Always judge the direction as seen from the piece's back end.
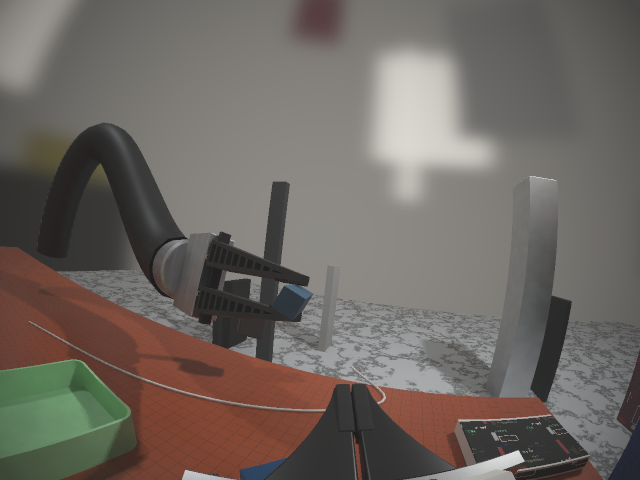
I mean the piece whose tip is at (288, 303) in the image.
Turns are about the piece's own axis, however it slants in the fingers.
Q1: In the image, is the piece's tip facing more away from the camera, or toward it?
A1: toward
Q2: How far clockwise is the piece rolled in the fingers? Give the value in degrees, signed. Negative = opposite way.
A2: -20.2
